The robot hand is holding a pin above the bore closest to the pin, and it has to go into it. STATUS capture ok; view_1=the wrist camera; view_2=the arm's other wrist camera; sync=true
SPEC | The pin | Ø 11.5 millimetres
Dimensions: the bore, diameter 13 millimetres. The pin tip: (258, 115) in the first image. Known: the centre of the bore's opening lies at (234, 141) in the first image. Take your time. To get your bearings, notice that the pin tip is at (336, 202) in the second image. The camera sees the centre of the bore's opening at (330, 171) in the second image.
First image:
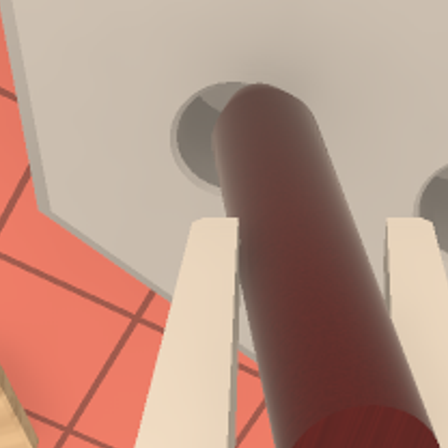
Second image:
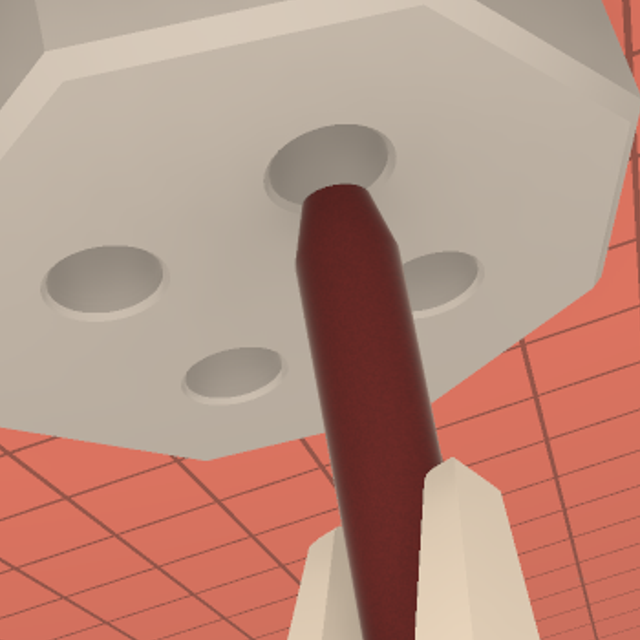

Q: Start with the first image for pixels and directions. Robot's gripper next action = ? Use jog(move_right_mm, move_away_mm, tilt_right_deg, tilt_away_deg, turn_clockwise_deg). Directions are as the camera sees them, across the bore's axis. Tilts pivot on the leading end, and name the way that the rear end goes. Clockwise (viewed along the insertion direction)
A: jog(-2.4, 3.7, -8, 4, 0)
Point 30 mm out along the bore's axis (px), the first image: (220, 283)
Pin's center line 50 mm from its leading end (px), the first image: (326, 348)
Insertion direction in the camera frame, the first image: [0.00, -0.52, 0.86]
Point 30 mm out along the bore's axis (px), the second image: (401, 415)
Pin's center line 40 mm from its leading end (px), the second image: (403, 553)
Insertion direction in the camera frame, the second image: [-0.25, -0.90, 0.36]
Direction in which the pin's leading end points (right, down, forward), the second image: [-0.18, -0.95, 0.24]
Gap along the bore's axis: 0.7 mm
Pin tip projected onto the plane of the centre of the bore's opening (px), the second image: (334, 197)
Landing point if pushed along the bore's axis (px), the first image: (258, 113)
